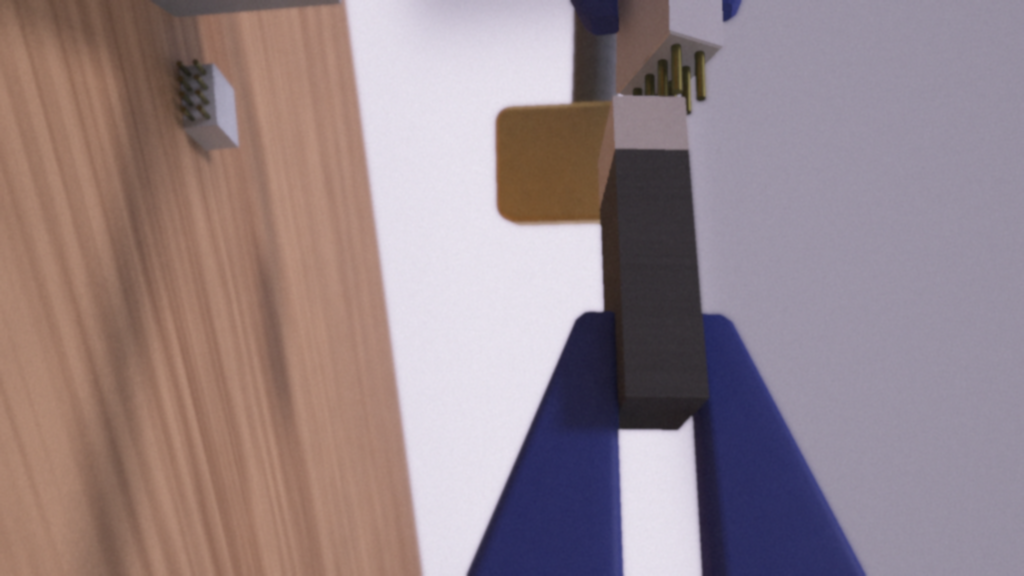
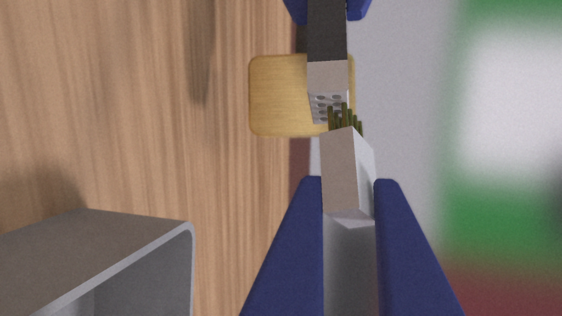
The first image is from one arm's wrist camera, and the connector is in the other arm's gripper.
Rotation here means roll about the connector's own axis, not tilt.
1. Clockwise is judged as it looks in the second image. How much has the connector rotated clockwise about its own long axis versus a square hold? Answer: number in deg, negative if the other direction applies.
-30

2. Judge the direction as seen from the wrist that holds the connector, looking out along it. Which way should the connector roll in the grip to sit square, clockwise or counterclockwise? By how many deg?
clockwise, 30°
